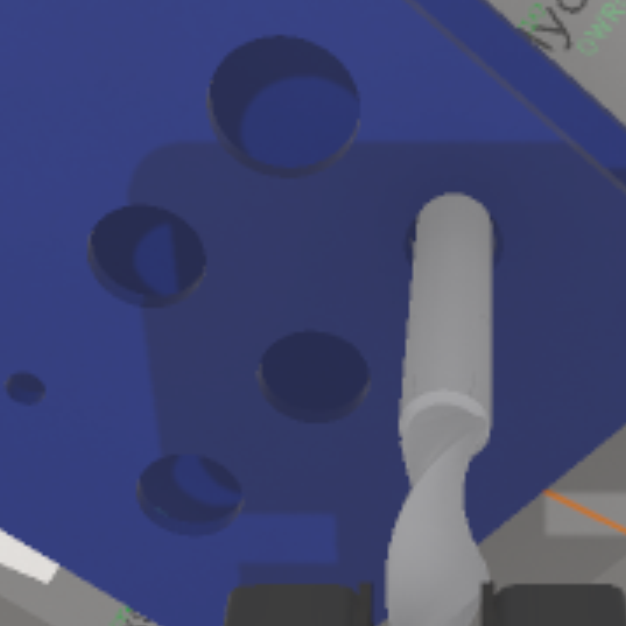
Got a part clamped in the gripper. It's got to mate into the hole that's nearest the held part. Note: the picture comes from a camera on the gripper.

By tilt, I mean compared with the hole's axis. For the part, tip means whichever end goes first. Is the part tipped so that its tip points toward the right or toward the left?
Its tip points toward the right.
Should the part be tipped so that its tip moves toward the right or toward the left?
Its tip should move toward the left.
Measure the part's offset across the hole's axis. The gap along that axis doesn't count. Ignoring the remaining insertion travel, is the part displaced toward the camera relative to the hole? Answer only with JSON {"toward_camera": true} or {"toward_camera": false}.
{"toward_camera": true}
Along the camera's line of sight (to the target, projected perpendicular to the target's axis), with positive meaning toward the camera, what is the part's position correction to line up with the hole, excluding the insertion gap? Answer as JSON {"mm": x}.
{"mm": -2.6}
